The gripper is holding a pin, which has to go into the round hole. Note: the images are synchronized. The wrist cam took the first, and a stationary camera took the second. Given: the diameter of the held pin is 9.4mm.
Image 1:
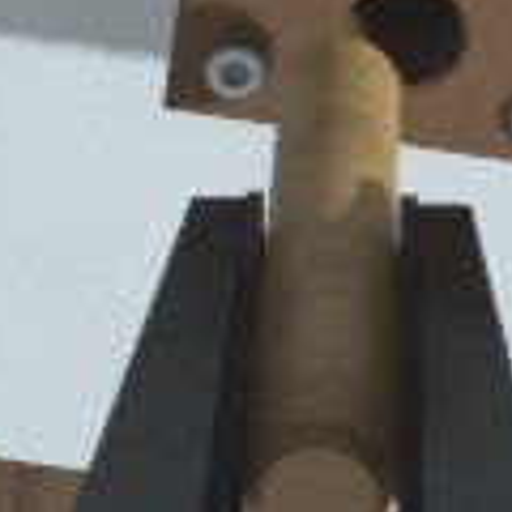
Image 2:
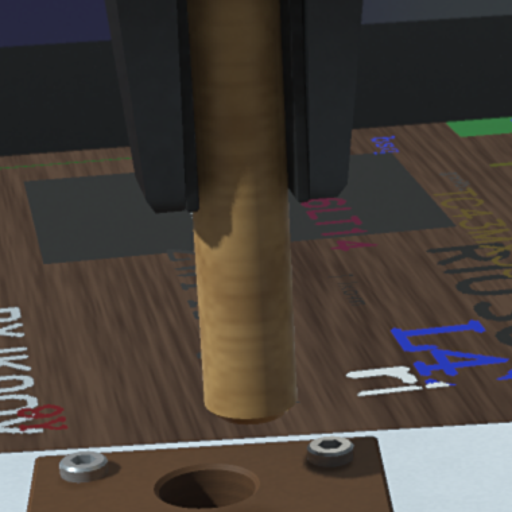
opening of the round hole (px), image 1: (403, 36)
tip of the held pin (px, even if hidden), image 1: (339, 82)
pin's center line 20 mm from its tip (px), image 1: (332, 225)
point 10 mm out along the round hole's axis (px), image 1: (402, 99)
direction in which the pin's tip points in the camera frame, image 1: [0.02, -0.38, 0.92]
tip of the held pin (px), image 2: (251, 410)
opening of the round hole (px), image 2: (207, 485)
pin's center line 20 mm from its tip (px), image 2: (241, 224)
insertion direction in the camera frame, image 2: [0.00, 0.93, 0.38]
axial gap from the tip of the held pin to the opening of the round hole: 7.8 mm
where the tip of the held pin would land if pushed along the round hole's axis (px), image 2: (255, 480)
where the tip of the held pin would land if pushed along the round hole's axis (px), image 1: (342, 33)
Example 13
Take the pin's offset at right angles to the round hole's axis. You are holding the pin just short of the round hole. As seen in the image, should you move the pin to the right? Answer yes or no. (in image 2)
No
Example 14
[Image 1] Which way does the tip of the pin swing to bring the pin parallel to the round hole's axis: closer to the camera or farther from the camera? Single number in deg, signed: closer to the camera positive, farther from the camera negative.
0.0
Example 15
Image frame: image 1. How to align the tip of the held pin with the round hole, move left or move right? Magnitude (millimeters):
5.0 mm right
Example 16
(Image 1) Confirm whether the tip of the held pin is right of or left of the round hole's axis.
left
